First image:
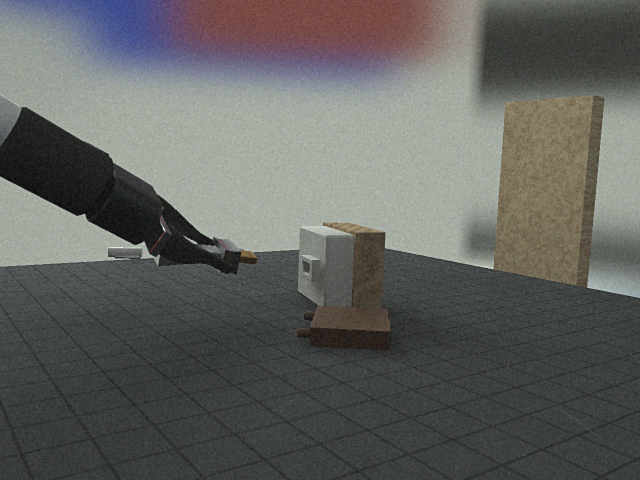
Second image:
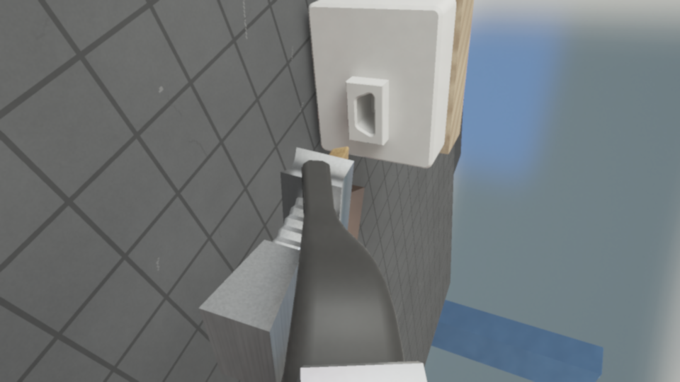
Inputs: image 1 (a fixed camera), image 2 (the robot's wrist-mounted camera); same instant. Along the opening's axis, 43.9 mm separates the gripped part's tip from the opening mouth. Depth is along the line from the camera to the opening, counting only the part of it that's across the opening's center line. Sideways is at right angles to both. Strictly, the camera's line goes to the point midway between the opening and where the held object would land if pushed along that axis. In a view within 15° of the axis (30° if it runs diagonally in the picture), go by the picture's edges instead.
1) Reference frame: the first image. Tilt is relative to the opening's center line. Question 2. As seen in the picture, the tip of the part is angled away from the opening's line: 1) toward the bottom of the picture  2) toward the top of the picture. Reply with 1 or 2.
1
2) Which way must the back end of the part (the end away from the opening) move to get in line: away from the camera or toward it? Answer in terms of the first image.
Away from the camera
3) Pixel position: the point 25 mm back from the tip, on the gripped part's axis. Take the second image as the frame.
(316, 208)
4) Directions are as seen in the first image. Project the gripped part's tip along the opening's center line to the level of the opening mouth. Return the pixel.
(306, 257)
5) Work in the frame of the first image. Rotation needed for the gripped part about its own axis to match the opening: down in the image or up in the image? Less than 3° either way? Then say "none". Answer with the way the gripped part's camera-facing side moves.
Up
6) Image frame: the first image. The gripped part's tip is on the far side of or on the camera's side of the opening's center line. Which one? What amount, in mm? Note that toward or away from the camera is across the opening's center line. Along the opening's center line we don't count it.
1.4 mm to the camera's side
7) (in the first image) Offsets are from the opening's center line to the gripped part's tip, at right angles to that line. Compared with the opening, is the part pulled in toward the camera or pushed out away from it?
Pulled in
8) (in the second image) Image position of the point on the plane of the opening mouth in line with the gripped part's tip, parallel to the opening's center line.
(382, 116)
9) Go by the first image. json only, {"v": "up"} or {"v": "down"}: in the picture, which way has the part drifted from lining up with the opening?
{"v": "up"}
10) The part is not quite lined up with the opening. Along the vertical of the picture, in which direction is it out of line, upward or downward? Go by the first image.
Upward
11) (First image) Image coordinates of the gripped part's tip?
(253, 258)
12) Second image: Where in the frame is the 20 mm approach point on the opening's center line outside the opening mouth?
(345, 132)
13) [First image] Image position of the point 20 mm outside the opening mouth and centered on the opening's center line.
(282, 268)
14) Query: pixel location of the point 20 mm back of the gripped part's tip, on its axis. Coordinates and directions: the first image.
(229, 255)
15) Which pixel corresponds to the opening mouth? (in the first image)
(306, 268)
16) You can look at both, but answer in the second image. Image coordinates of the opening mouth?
(364, 114)
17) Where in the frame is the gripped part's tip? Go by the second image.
(339, 163)
